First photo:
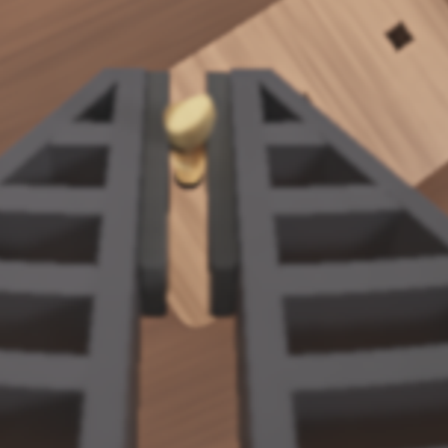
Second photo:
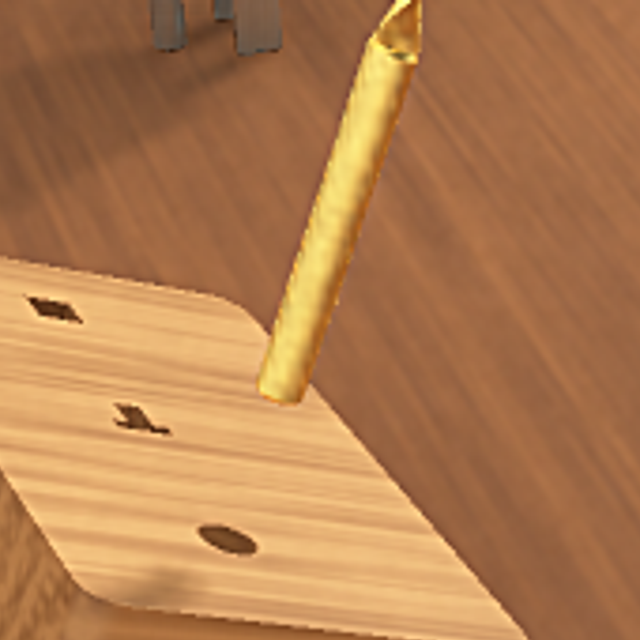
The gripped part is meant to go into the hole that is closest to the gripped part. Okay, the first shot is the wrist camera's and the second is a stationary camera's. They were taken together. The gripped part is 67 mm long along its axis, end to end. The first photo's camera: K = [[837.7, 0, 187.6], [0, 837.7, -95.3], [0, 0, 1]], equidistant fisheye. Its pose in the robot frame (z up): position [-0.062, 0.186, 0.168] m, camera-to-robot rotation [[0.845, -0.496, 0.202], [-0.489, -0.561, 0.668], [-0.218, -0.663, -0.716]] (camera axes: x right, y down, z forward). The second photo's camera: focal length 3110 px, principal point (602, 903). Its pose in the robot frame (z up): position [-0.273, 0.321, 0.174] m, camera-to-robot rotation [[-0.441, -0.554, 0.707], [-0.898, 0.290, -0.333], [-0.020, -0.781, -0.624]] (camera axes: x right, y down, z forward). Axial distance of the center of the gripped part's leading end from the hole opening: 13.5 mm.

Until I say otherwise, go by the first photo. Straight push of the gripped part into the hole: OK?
Yes. It's lined up and straight, so guide it straight in.

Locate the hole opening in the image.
(188, 175)

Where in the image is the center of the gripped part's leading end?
(188, 170)

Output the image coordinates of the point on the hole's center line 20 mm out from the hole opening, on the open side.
(188, 167)

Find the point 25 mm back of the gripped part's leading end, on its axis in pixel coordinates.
(188, 157)

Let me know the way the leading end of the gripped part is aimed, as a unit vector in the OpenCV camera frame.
[0.00, 0.38, 0.93]

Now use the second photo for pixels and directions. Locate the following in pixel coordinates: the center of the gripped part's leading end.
(277, 396)

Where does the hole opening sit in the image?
(227, 539)

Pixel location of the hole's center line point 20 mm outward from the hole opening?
(300, 323)

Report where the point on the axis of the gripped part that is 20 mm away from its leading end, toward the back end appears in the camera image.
(353, 169)

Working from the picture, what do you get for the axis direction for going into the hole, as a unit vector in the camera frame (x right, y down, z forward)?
[-0.35, 0.83, 0.43]

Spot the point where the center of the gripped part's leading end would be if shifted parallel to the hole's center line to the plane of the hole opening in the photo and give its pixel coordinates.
(229, 540)

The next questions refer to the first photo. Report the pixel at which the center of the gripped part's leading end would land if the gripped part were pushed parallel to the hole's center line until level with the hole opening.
(188, 176)

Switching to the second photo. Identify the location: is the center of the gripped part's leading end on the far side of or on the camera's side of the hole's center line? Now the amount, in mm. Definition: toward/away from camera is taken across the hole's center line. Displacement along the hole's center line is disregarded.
0.0 mm
